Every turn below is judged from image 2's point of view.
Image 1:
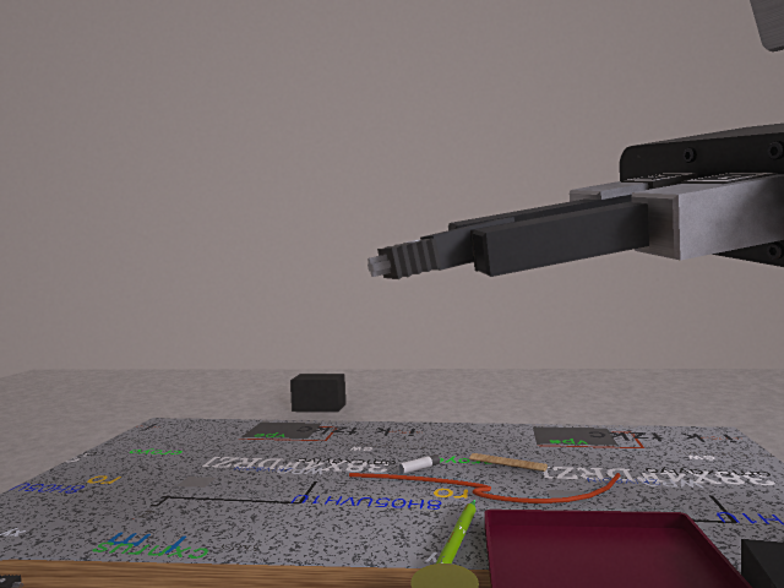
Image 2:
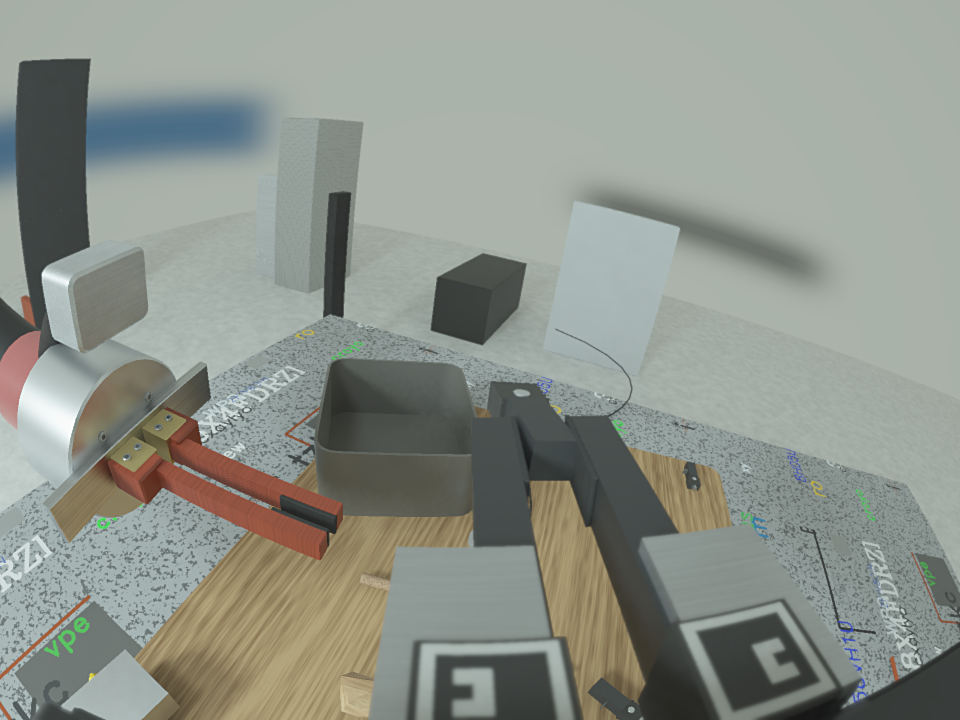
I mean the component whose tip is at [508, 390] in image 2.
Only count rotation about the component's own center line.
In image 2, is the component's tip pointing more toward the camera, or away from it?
away
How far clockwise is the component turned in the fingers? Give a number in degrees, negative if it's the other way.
+6.7
